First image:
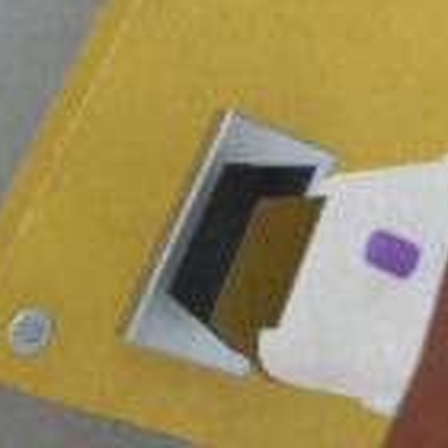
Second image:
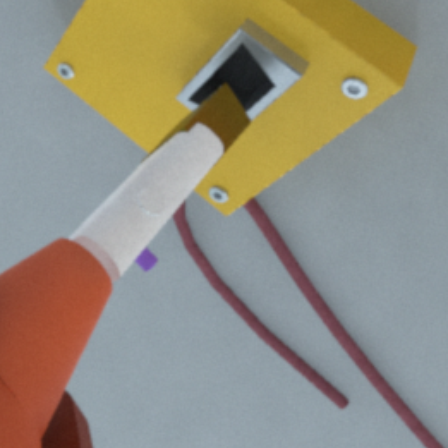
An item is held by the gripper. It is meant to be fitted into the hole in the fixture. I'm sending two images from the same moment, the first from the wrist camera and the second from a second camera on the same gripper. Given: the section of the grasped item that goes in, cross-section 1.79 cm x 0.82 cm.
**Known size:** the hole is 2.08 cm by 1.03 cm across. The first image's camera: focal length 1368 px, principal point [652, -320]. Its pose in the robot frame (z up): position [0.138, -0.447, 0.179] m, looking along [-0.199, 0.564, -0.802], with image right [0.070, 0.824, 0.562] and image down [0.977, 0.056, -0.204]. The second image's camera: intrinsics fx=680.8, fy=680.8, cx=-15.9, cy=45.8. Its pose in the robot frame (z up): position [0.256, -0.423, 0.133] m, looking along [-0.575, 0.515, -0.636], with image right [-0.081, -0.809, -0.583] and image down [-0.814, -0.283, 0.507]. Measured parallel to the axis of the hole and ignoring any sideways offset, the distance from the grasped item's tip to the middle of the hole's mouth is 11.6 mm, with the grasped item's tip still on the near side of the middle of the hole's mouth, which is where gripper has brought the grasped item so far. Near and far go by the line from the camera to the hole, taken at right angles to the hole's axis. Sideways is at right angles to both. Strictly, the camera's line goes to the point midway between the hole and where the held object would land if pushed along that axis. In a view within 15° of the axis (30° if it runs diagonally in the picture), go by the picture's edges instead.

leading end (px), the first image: [265, 273]
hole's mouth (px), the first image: [238, 242]
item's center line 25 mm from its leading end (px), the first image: [399, 277]
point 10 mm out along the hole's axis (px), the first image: [269, 254]
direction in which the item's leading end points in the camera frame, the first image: [-0.68, 0.28, 0.68]
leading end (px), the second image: [218, 117]
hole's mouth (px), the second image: [233, 88]
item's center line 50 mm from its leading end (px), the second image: [48, 304]
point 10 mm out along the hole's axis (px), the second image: [215, 116]
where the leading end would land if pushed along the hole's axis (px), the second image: [239, 84]
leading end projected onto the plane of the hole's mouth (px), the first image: [230, 258]
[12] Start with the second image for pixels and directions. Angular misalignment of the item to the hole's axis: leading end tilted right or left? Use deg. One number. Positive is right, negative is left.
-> 7
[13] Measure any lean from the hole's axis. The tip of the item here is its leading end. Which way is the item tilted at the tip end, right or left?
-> Right
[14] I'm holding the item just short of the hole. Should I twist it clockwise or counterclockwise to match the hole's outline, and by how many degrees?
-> Counterclockwise, 2 degrees.
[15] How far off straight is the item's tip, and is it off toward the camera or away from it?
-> 8°, toward the camera
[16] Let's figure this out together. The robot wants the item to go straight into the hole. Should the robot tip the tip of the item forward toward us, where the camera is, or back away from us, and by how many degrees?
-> Back away from us, 8 degrees.
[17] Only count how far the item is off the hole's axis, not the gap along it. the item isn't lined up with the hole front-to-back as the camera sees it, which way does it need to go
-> back, away from the camera
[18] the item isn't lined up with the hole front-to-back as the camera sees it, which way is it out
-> forward, toward the camera
